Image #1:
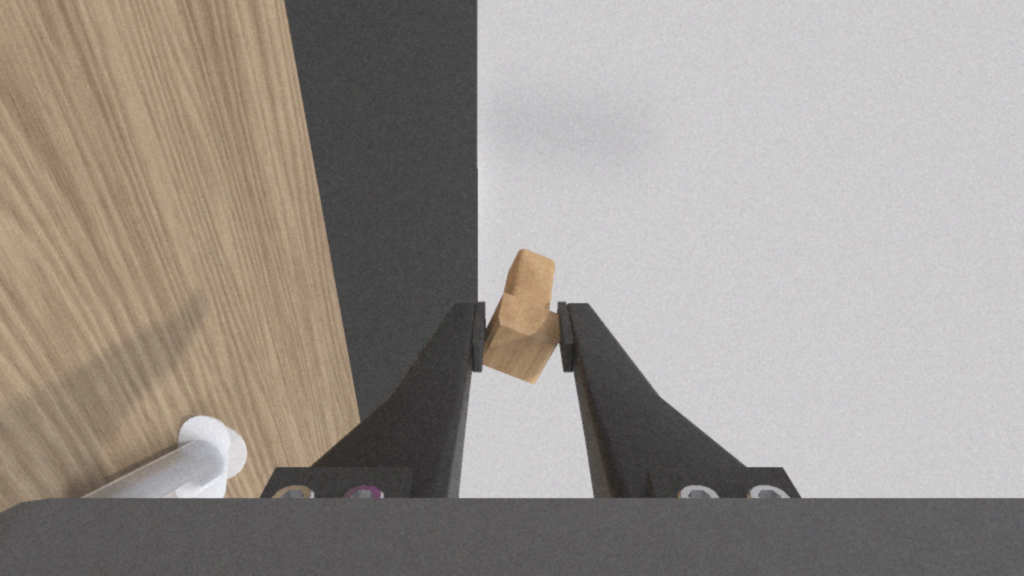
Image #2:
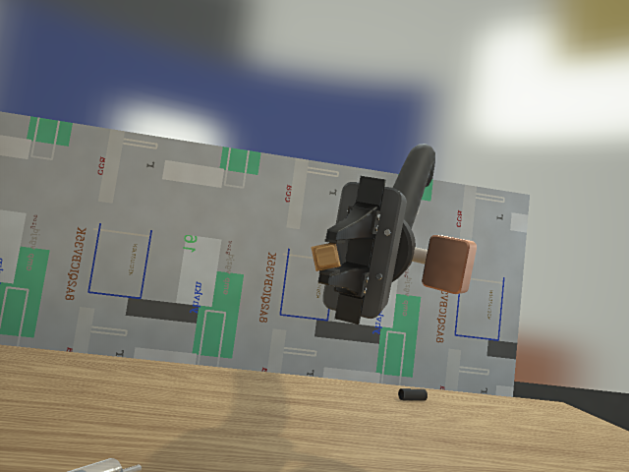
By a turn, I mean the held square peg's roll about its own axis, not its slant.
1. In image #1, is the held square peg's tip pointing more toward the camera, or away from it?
Away

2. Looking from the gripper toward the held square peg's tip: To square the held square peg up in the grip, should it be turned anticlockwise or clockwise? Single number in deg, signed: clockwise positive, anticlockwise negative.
-22

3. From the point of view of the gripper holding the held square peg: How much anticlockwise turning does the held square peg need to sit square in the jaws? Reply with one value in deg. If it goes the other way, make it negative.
22

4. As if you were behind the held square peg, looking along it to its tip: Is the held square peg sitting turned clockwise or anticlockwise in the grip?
Clockwise
